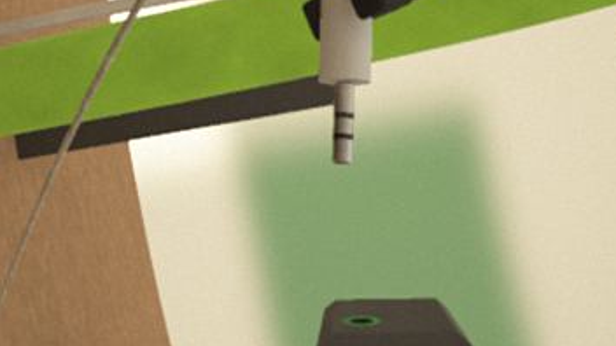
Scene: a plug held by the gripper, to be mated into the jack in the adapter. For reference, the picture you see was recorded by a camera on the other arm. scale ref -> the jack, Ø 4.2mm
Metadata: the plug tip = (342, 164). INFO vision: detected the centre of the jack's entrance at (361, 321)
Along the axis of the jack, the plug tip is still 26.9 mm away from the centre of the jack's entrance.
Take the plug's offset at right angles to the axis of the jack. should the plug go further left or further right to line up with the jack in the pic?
further right
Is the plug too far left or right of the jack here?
left
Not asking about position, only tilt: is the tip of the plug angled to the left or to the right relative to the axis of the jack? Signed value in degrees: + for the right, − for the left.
-2
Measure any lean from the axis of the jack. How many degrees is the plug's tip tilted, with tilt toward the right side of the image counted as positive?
-2°
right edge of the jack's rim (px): (373, 321)
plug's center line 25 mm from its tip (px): (346, 19)
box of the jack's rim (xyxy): [349, 318, 373, 324]
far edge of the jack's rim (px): (361, 318)
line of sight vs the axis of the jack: 76°
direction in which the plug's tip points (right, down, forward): [-0.03, 0.99, -0.12]
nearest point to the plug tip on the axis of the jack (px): (360, 164)
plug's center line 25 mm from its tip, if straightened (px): (341, 19)
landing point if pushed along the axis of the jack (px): (342, 321)
